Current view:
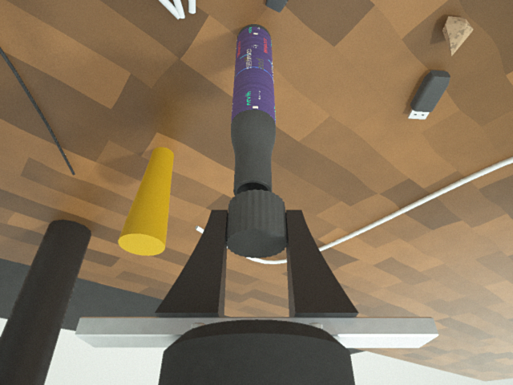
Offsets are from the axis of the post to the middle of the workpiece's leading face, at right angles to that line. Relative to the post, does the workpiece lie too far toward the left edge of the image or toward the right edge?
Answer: It lies too far toward the right edge.
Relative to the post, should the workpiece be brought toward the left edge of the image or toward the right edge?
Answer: It should be brought toward the left edge.
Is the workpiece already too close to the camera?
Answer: No
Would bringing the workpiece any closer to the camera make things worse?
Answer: No
